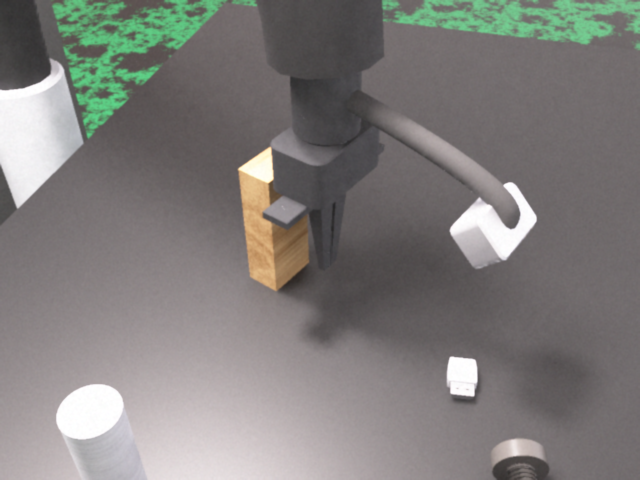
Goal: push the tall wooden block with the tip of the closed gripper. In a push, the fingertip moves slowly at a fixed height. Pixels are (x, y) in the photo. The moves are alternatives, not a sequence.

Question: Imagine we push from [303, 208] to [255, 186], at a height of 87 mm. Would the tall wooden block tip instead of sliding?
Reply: Yes

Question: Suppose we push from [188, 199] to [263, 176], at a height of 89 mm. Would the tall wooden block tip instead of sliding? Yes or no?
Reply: Yes
